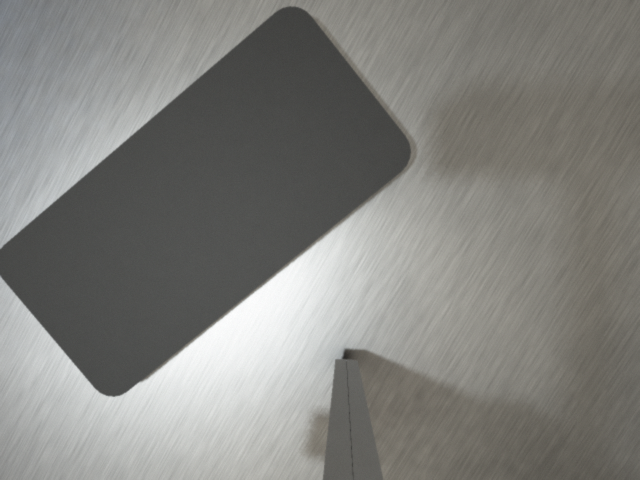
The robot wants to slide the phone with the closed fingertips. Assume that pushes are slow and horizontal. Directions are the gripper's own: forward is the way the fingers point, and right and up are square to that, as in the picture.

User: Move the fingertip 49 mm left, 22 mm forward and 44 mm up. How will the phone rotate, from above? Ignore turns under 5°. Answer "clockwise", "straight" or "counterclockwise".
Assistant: straight
